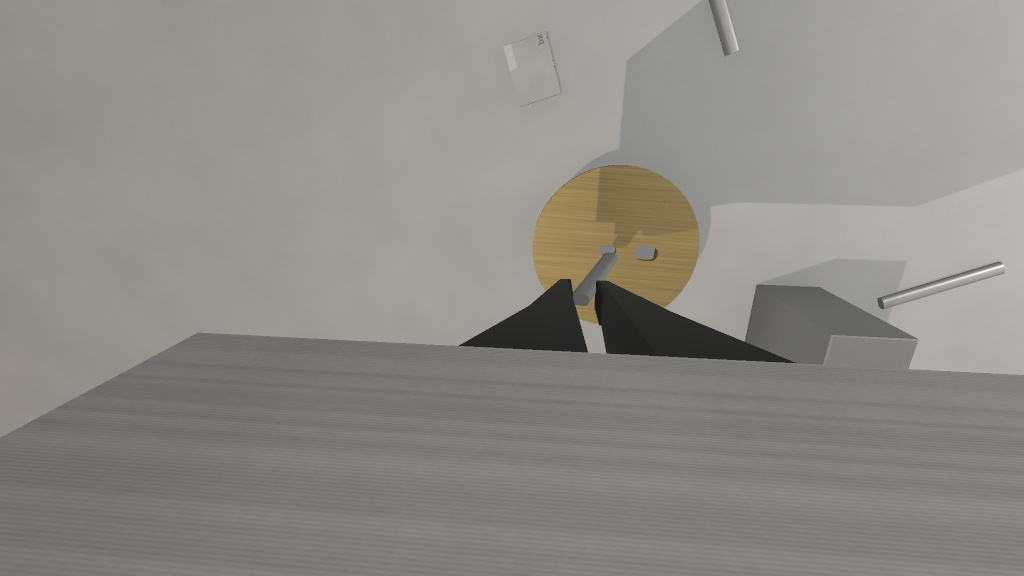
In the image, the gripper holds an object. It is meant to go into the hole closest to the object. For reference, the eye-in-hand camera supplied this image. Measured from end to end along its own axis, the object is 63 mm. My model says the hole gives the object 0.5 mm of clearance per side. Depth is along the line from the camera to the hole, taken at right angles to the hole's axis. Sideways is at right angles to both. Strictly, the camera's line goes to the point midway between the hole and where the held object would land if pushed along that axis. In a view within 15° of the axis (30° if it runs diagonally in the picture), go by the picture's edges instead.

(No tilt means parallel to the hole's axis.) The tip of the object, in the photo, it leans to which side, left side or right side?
right
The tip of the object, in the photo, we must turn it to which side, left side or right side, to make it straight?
left
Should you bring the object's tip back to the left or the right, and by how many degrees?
The left, 16°
